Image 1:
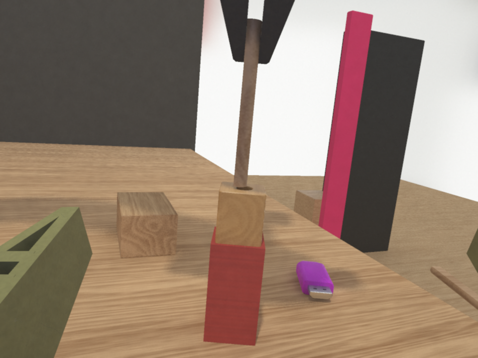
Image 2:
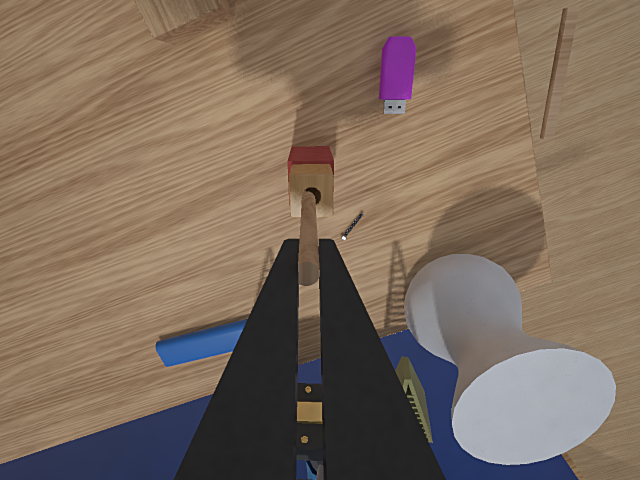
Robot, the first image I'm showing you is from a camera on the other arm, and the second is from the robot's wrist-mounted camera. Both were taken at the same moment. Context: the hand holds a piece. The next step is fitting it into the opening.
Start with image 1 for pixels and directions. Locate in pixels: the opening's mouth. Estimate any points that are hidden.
(242, 187)
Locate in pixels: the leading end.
(238, 185)
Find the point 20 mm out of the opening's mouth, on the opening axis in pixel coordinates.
(246, 148)
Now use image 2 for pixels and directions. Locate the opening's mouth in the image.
(311, 196)
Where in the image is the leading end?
(306, 199)
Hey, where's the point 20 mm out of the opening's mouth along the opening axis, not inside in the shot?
(311, 209)
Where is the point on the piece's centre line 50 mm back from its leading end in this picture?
(306, 238)
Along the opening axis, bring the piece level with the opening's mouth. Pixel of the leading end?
(306, 198)
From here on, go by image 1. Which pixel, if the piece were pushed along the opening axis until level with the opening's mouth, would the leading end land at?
(238, 187)
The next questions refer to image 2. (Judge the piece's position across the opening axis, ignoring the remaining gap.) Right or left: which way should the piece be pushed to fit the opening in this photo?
It should be pushed to the right.
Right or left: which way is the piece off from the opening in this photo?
It's off to the left.
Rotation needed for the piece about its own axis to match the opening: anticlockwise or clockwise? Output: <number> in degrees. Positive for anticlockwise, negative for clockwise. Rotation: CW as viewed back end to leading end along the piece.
1
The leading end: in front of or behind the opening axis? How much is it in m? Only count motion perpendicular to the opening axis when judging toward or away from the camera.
behind, 0.001 m
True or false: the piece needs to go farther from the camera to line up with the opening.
False
